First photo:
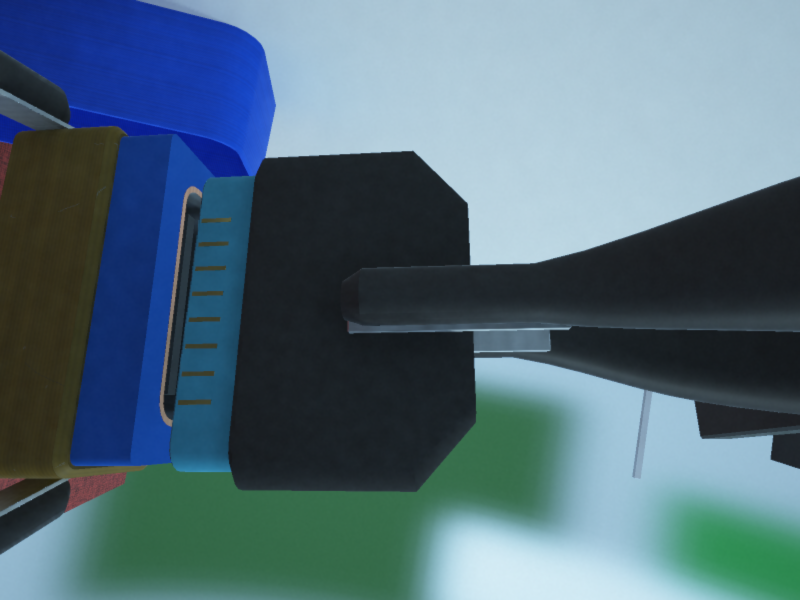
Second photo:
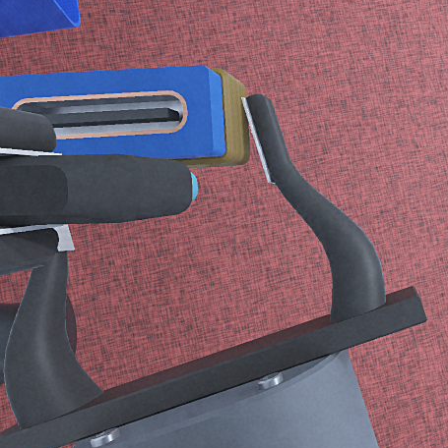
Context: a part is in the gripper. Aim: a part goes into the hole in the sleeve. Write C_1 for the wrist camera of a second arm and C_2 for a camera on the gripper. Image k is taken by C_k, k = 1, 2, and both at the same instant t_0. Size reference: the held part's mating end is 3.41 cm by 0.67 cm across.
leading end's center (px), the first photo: (200, 315)
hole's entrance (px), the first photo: (187, 301)
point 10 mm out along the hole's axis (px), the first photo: (252, 299)
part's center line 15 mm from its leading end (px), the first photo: (328, 312)
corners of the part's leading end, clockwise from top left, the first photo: (204, 169), (227, 196), (196, 470), (164, 471)
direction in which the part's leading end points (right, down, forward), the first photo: [-1.00, 0.02, 0.09]
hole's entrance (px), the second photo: (99, 115)
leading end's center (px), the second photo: (105, 189)
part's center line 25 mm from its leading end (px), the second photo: (4, 190)
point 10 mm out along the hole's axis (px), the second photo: (68, 108)
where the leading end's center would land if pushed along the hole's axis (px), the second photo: (133, 188)
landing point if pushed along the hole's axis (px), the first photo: (117, 316)
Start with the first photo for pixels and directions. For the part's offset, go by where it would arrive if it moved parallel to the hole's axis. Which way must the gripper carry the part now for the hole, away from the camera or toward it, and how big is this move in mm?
Away from the camera, 16.4 mm.
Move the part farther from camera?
Yes
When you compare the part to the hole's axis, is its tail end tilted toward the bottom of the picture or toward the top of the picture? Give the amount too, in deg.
0 degrees
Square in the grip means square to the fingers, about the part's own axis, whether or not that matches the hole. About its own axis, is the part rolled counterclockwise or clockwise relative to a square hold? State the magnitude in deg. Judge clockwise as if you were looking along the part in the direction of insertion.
counterclockwise, 1 degree
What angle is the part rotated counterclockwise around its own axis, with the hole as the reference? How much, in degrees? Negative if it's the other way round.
-2
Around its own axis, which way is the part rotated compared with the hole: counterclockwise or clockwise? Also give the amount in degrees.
clockwise, 2 degrees
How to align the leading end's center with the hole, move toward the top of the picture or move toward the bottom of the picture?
up
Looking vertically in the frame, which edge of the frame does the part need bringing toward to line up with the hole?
The top edge
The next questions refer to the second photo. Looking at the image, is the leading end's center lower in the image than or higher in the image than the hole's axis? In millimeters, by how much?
lower, 14.1 mm
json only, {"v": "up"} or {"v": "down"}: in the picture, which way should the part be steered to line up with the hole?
{"v": "up"}
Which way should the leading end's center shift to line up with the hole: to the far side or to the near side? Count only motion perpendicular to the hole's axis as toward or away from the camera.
far side
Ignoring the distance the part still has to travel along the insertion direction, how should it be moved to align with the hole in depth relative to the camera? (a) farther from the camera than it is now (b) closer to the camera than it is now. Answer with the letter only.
a
